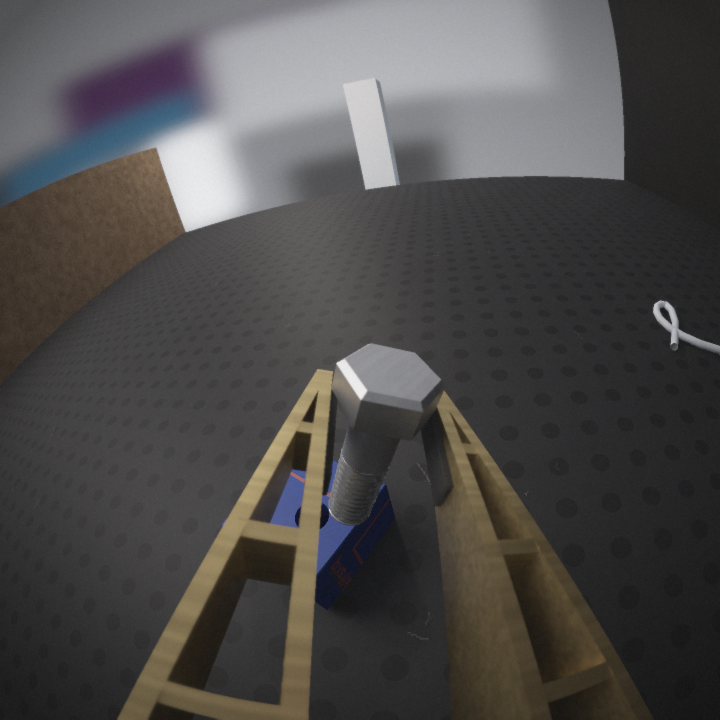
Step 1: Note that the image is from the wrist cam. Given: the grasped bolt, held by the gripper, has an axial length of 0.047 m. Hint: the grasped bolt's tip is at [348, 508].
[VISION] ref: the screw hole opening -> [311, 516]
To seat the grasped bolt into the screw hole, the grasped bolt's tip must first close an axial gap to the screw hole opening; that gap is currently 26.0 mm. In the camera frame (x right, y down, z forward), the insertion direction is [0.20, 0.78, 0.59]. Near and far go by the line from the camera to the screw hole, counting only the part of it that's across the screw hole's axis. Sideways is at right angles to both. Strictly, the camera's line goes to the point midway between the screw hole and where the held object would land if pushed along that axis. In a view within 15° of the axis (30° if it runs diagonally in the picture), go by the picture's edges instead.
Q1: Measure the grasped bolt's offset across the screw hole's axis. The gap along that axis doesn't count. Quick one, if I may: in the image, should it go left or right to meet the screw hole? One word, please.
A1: left
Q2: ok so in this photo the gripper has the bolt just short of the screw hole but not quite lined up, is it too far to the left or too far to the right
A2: too far to the right
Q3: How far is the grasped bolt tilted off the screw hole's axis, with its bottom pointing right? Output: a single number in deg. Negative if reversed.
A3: -22
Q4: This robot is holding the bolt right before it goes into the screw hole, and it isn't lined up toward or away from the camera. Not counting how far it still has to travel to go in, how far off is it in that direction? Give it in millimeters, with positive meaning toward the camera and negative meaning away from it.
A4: +20.6 mm
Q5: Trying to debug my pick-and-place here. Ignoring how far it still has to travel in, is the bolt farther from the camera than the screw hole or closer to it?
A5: Closer
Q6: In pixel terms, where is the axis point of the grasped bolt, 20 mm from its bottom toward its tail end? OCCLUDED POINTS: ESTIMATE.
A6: [364, 463]
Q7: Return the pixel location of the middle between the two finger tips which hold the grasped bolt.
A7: [379, 390]
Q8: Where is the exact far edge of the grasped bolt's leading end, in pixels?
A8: [340, 492]
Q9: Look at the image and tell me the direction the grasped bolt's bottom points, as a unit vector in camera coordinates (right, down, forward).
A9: [-0.20, 0.82, 0.53]
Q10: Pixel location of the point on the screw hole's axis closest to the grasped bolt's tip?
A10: [286, 477]
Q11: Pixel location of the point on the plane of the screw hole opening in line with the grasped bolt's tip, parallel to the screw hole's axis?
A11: [366, 543]
